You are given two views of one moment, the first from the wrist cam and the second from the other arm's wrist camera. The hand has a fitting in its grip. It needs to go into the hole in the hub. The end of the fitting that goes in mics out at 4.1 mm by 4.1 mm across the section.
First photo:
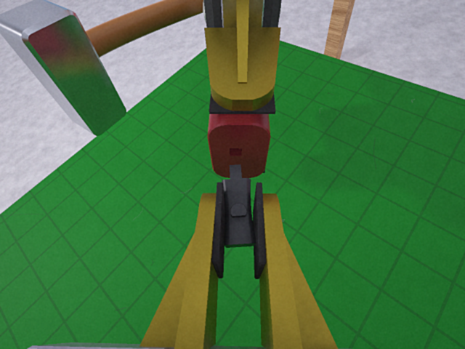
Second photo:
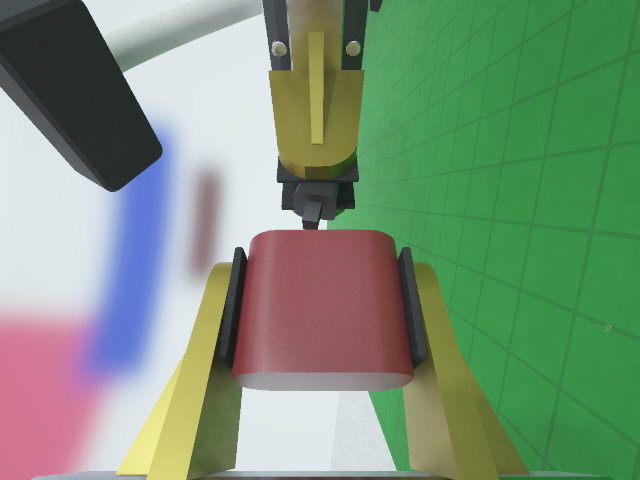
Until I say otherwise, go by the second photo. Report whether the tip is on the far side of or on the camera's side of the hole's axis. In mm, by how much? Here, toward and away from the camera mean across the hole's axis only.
0.0 mm
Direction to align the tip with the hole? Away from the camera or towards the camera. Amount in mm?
0.0 mm
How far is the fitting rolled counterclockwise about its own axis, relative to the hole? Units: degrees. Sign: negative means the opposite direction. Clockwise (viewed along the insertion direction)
0
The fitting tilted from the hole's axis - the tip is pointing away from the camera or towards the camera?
towards
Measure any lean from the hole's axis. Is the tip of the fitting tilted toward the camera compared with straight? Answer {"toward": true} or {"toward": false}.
{"toward": true}
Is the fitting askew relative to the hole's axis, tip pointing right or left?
left
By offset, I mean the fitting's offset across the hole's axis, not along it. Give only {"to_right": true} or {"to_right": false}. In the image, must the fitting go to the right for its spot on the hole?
{"to_right": true}
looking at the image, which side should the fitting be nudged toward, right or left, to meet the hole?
right
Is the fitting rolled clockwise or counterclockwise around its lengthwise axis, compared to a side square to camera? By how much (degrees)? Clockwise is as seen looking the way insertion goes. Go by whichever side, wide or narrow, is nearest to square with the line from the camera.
Hard to tell from this view: probably between 18° clockwise and 11° counterclockwise. I'd look again from closer, or from another side.
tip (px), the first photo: (235, 166)
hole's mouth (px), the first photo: (235, 152)
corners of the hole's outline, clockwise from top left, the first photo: (229, 148), (241, 148), (241, 155), (229, 155)
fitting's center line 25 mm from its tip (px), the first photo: (239, 236)
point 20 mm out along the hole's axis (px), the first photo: (234, 198)
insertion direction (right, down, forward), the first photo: [0.02, -0.85, 0.53]
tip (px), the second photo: (309, 225)
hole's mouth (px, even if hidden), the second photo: (313, 250)
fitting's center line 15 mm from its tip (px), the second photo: (320, 186)
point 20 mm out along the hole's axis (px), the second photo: (314, 190)
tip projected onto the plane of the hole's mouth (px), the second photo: (309, 250)
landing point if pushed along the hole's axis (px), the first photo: (235, 150)
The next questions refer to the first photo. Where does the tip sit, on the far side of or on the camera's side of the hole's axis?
camera's side
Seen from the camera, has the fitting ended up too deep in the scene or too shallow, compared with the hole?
Too shallow
